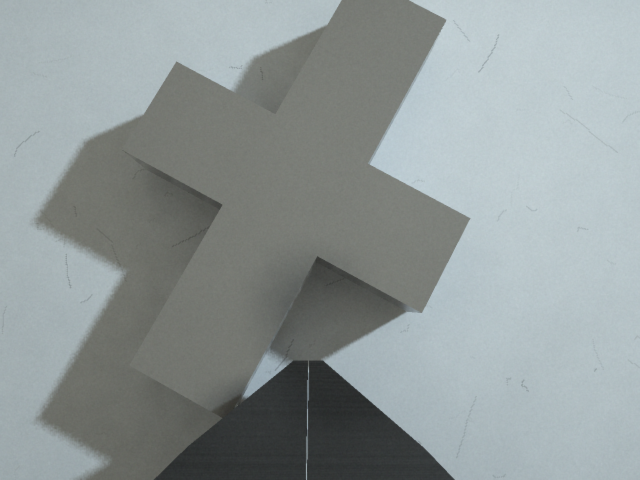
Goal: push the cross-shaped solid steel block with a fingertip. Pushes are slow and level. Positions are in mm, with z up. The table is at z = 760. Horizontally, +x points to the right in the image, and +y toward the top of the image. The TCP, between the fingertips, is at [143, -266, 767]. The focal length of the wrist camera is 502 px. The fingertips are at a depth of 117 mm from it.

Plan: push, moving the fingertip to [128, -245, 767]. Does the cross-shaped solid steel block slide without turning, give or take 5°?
No.

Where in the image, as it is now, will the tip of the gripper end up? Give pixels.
[244, 294]

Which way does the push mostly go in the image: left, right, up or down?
up

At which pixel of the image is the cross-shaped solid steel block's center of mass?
[296, 192]

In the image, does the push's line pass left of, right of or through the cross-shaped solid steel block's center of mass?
Left of it
